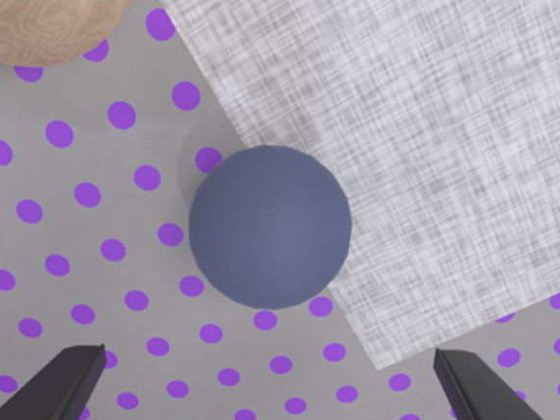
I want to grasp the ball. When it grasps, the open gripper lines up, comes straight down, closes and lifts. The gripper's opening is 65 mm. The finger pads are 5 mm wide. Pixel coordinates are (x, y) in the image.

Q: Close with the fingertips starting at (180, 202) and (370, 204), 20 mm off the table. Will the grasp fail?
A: No.
